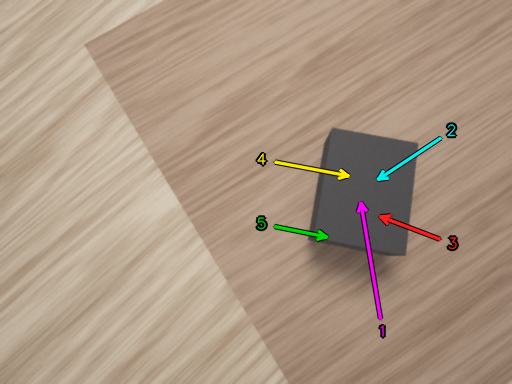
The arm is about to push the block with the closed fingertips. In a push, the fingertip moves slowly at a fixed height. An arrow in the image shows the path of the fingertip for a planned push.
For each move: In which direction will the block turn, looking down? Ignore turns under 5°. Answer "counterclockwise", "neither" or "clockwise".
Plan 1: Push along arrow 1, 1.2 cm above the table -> neither
